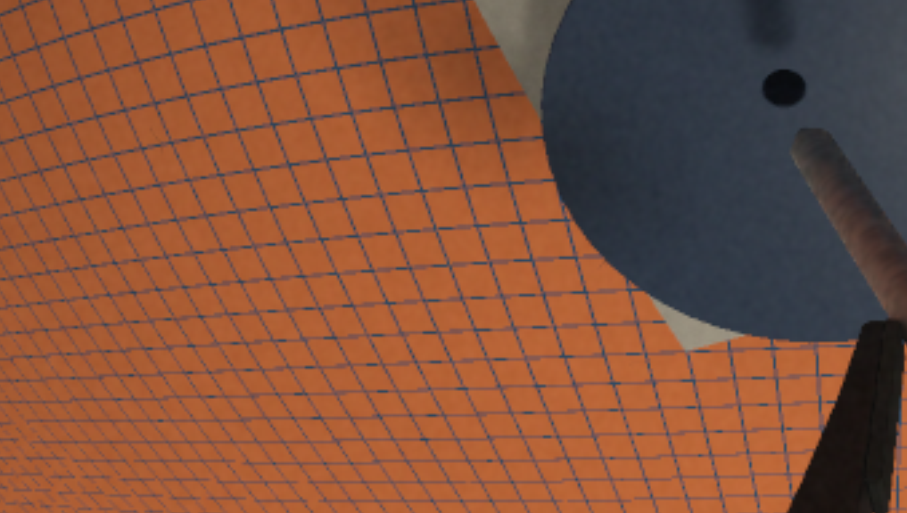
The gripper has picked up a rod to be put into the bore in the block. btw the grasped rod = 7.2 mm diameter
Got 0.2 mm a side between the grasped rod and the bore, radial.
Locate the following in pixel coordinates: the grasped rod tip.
[803, 134]

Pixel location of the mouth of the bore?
[784, 88]

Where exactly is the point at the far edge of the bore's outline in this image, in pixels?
[783, 106]

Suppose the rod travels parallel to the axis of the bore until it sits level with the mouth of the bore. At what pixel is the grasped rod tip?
[806, 85]

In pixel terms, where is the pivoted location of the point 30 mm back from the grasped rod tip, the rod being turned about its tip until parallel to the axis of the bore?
[799, 256]

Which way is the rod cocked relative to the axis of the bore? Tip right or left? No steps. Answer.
left
